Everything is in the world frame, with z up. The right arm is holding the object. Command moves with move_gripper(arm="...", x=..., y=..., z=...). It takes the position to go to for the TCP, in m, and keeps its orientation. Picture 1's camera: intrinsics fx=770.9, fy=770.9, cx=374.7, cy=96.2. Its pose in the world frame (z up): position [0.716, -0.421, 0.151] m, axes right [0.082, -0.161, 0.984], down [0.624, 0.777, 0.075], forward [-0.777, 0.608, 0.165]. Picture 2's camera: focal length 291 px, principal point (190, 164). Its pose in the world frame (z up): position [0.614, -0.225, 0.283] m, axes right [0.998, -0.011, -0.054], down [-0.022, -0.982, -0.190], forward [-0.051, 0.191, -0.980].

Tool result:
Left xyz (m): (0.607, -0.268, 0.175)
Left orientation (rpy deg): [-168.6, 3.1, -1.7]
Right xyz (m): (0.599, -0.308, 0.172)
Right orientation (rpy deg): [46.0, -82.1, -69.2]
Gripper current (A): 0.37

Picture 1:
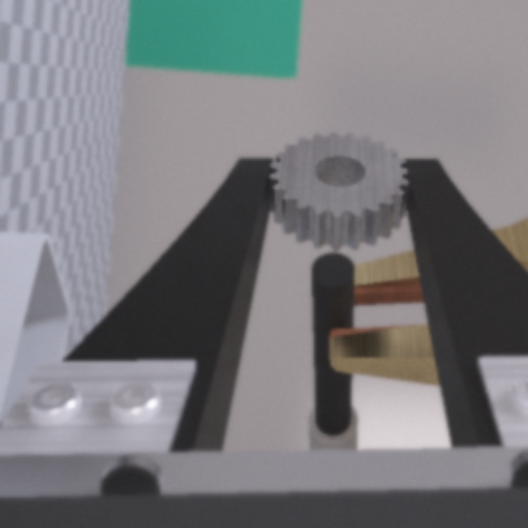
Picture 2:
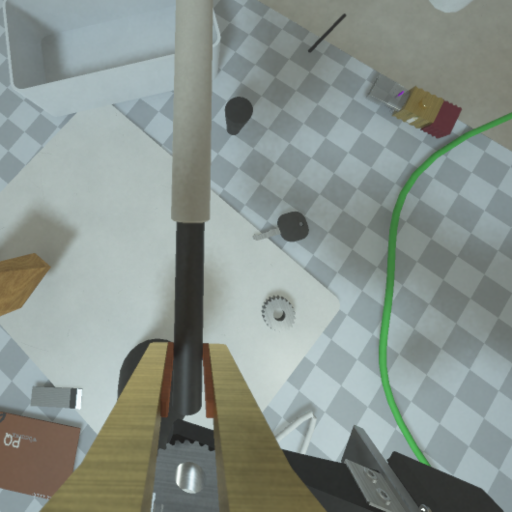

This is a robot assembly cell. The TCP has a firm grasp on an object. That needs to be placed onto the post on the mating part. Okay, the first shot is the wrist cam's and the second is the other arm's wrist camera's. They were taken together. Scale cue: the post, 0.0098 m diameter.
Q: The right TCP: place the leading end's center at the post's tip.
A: move_gripper(arm="right", x=0.598, y=-0.286, z=0.174)
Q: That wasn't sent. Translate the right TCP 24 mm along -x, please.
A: move_gripper(arm="right", x=0.575, y=-0.308, z=0.172)
